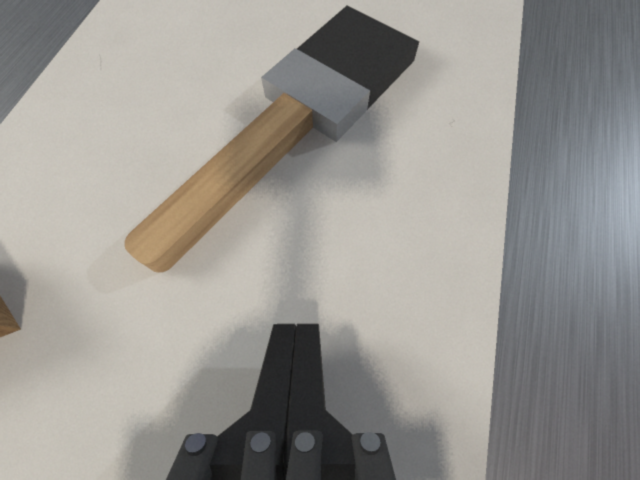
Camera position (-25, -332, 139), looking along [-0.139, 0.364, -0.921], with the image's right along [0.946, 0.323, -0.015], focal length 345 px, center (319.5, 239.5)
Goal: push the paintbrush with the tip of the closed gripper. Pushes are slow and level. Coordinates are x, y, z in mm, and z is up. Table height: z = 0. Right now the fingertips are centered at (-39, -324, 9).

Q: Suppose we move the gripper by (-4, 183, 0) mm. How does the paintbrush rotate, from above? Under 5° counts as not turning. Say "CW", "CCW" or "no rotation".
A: CCW
